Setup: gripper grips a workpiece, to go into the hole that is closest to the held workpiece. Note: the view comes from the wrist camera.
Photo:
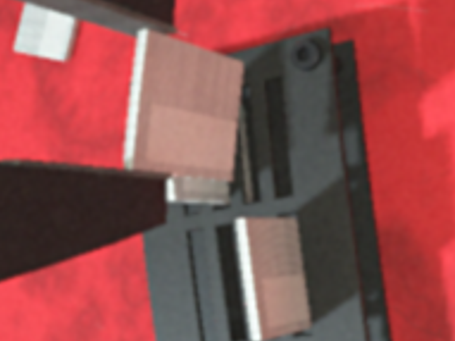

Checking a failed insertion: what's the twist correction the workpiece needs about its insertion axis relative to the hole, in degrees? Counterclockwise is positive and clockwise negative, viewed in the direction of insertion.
13.1°

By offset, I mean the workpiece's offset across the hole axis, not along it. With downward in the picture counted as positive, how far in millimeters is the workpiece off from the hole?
-1.2 mm

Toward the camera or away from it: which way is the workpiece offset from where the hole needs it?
Away

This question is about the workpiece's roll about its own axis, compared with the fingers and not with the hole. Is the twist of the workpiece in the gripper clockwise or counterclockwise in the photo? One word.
clockwise

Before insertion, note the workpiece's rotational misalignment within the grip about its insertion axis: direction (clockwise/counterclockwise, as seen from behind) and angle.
Clockwise, 4.9°
